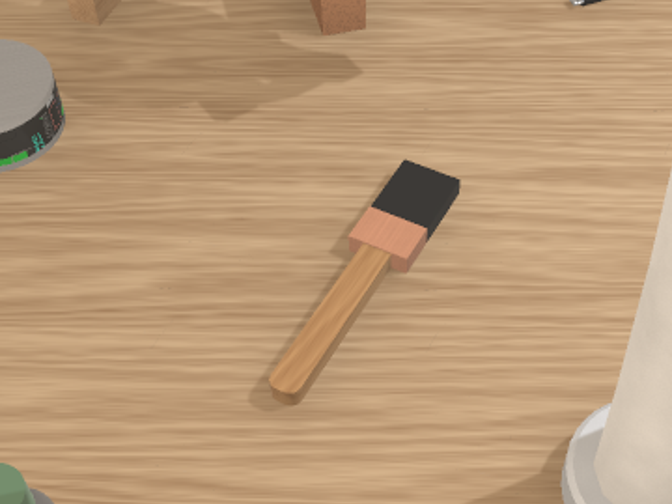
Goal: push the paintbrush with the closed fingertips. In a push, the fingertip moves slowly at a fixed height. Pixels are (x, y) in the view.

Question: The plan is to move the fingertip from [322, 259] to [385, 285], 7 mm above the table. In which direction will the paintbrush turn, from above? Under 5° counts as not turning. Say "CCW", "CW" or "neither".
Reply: CCW
